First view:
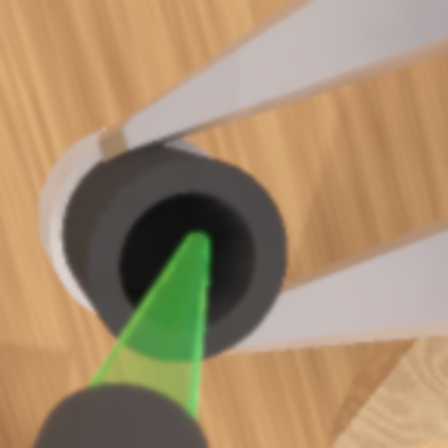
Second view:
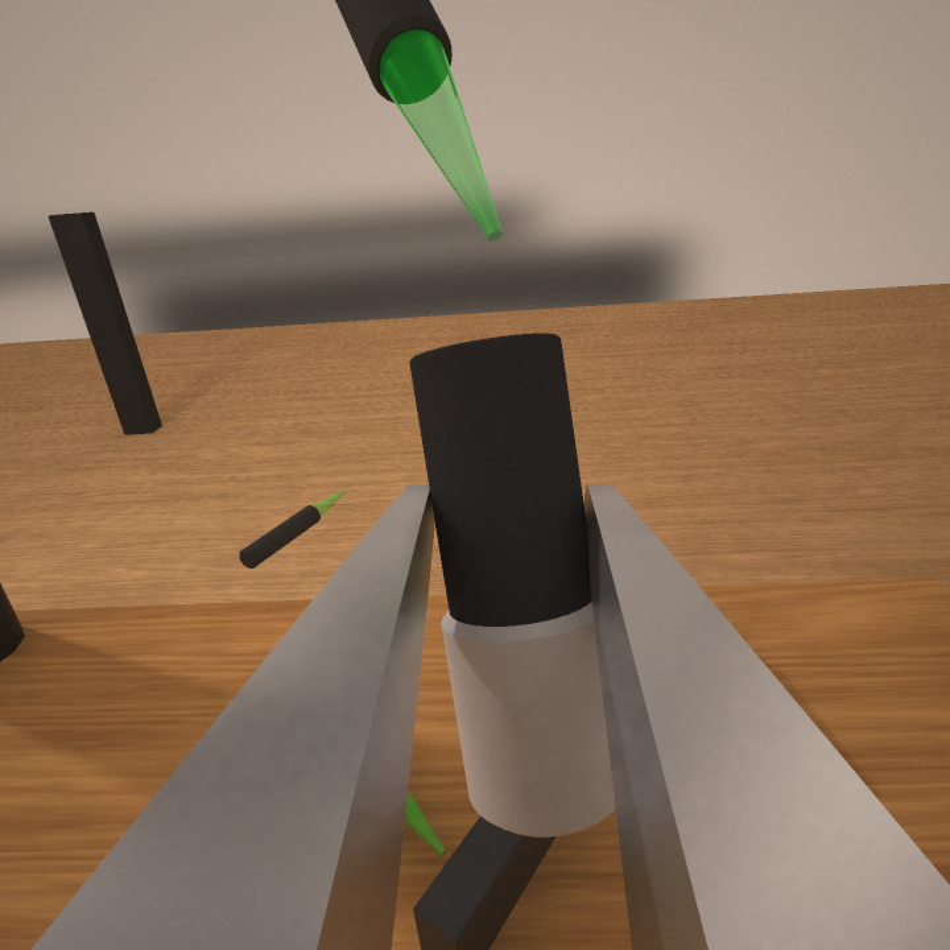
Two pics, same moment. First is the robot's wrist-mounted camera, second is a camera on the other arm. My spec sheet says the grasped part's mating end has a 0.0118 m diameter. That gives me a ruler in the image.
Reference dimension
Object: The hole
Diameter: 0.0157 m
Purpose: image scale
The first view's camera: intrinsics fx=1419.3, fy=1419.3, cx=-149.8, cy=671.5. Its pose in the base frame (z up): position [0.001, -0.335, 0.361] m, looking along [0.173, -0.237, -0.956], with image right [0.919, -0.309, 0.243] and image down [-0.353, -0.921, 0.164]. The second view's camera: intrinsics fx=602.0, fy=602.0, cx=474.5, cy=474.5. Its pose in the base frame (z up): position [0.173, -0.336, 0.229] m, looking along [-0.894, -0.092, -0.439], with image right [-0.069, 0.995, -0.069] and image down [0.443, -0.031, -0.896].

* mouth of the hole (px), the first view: (186,262)
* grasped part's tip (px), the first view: (197,243)
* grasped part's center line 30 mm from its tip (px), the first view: (143,398)
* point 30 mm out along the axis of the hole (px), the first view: (235,298)
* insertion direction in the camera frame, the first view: [0.06, -0.38, 0.92]
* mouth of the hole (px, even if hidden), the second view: (484,349)
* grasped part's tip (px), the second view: (495,236)
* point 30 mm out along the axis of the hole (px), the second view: (454,145)
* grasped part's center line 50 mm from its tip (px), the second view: (391,23)
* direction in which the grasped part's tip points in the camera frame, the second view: [0.35, 0.88, -0.32]
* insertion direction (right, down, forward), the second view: [0.15, 0.99, 0.08]
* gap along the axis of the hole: 16 mm
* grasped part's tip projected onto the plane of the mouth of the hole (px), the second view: (511,344)
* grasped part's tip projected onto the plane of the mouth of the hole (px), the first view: (174,229)

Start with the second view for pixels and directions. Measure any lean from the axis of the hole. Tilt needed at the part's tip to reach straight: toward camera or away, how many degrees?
Away, 23°

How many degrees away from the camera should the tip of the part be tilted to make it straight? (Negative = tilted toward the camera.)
23°

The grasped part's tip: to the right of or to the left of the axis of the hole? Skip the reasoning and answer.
right

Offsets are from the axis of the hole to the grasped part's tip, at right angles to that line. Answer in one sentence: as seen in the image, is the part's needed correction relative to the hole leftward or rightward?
Its needed correction is leftward.

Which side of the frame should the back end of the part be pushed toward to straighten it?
Right

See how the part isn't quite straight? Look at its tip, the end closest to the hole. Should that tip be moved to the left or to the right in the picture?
Left
